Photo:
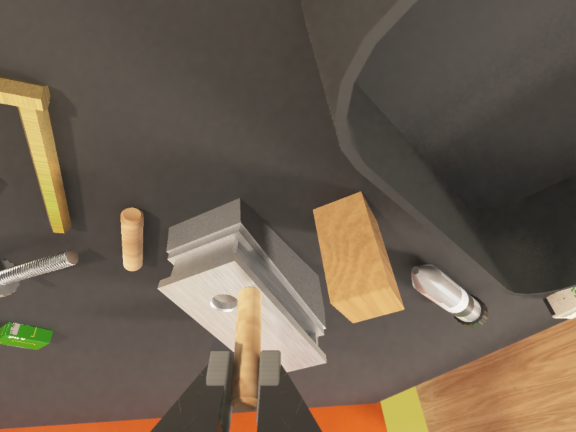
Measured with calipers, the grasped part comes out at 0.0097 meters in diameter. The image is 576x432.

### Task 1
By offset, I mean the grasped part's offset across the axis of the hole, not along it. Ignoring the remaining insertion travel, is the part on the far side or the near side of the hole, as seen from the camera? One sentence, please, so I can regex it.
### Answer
It is on the near side.
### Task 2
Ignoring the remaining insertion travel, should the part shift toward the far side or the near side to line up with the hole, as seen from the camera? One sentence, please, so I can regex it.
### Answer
It should shift toward the far side.
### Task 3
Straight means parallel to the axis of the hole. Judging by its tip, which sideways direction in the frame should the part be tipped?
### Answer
Right
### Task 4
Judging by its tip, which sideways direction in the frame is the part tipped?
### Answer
Left
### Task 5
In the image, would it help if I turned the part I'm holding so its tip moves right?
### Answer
Yes
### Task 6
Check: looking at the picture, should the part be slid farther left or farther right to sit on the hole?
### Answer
Farther left
